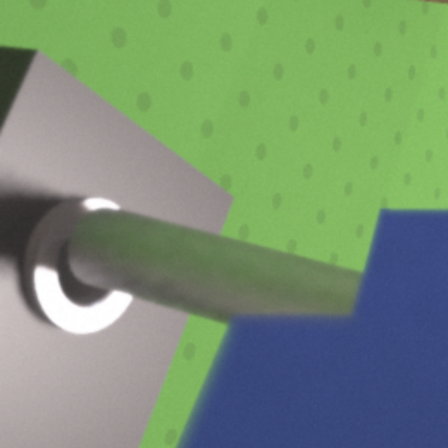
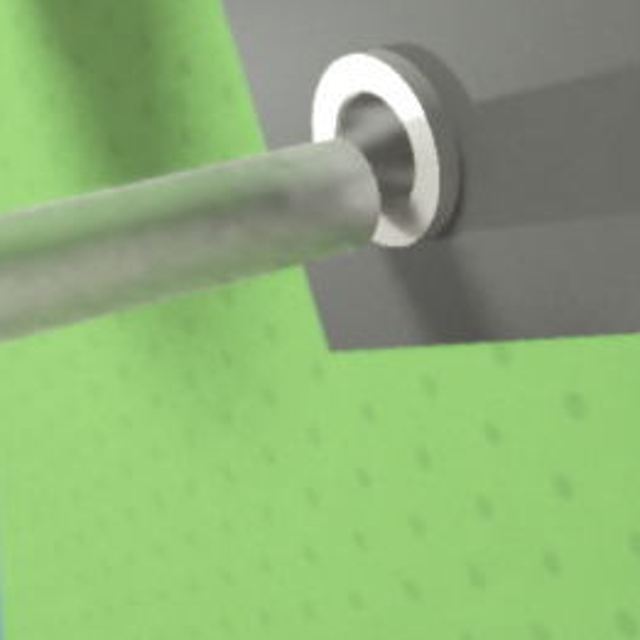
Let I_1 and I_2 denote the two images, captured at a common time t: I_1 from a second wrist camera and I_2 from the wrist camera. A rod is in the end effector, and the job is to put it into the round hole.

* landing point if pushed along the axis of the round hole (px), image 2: (368, 186)
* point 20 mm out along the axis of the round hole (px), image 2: (109, 236)
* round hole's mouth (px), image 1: (91, 266)

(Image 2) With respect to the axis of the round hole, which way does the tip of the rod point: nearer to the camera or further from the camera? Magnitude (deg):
further, 3.2°

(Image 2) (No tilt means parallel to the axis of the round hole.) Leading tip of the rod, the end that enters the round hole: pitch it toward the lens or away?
Toward the lens
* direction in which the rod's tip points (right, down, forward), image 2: [0.92, -0.22, 0.34]

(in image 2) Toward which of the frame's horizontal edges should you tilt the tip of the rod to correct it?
Toward the top edge

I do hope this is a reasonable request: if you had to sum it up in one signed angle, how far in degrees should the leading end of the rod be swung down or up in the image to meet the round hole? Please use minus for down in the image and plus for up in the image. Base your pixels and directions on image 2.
+3.6°
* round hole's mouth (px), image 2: (373, 152)
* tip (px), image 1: (94, 243)
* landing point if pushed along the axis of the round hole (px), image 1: (82, 241)
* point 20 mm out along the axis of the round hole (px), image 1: (257, 299)
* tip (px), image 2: (349, 192)
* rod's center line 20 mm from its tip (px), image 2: (89, 256)

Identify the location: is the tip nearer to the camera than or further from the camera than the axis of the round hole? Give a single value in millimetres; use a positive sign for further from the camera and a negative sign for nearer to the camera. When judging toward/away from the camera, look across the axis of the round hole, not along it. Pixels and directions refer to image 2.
+1.8

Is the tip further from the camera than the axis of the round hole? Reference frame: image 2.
yes
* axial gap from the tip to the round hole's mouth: 1.5 mm

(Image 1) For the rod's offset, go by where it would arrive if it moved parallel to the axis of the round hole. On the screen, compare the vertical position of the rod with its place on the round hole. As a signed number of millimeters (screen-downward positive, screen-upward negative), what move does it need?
+2.2 mm
